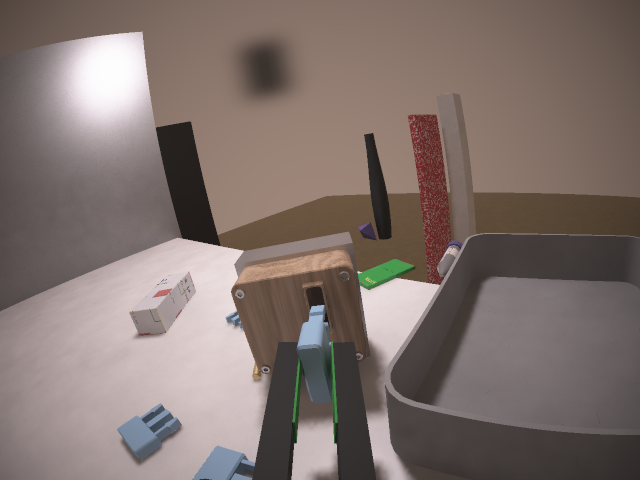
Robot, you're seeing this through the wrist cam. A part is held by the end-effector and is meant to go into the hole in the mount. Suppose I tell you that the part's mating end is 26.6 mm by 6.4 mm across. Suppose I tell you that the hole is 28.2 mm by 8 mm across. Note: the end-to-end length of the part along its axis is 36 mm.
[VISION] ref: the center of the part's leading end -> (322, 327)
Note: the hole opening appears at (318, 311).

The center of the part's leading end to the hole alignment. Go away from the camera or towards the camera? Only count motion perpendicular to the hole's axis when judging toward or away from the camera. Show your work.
Leading end at (322, 327), hole at (318, 311)
Gap along the axis ≈ 11.6 mm
Pushed straight in, it lands at (322, 315)
Its miss has a component of 3.2 px away from the camera
Scale that way ≈ 1.69 px/mm
Offset = 3.2 / 1.69 = 1.9 mm
So: towards

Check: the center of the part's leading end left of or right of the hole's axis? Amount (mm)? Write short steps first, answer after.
Leading end at (322, 327), hole at (318, 311)
Gap along the axis ≈ 11.6 mm
Pushed straight in, it lands at (322, 315)
Its miss has a component of 3.8 px right
Scale that way ≈ 1.97 px/mm
Offset = 3.8 / 1.97 = 1.9 mm
So: right, 1.9 mm

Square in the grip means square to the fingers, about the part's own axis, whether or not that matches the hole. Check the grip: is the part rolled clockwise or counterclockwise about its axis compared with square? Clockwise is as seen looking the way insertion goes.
counterclockwise

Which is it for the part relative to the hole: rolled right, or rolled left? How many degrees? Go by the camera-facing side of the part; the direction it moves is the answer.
right, 1°

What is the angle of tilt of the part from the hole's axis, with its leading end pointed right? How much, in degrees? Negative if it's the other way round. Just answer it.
4

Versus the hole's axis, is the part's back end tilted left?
yes
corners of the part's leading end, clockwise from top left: (311, 306), (324, 304), (333, 346), (320, 347)
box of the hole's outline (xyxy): [305, 285, 331, 335]
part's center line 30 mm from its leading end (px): (317, 367)
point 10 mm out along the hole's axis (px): (318, 322)
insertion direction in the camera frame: [0.00, -0.28, 0.96]
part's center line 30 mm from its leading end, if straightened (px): (322, 367)
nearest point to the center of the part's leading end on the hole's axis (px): (318, 323)
